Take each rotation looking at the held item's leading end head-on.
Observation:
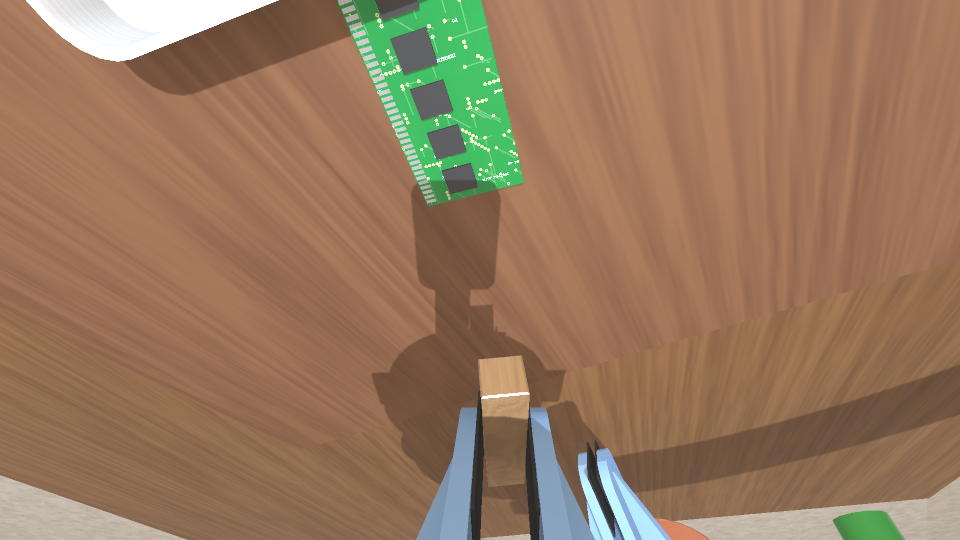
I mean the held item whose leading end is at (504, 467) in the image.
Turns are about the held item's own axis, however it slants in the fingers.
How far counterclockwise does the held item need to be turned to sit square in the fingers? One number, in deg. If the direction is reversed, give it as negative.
6
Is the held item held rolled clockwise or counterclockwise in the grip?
clockwise
